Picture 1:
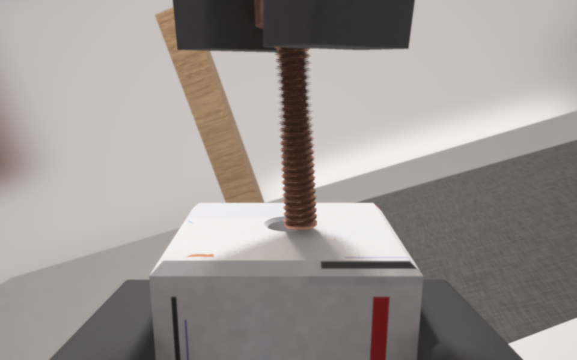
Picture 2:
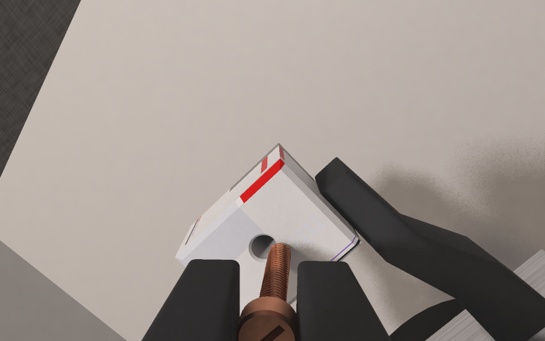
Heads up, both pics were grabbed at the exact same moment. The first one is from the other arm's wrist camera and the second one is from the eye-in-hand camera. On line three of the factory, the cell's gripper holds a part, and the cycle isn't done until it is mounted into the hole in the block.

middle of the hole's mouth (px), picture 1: (286, 223)
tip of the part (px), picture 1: (300, 225)
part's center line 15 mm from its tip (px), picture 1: (295, 122)
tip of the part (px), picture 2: (279, 252)
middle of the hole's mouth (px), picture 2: (264, 248)
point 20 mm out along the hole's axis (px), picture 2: (262, 293)
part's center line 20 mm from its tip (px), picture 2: (272, 298)
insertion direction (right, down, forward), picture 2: [0.00, -0.23, 0.97]
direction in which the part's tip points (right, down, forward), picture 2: [0.08, -0.22, 0.97]
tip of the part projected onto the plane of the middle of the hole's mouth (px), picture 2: (279, 251)
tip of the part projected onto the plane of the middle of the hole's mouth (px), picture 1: (300, 230)
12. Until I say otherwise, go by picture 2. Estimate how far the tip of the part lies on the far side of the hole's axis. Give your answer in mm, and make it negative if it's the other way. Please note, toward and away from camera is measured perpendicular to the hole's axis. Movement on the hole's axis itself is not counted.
0.8
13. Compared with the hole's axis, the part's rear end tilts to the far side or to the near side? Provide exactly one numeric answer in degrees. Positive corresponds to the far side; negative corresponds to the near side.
-1
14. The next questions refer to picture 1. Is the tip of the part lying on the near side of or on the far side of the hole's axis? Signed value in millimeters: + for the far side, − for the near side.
-3.0
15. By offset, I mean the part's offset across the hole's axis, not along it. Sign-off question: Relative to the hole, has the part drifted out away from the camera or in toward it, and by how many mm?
In toward the camera, 3.0 mm
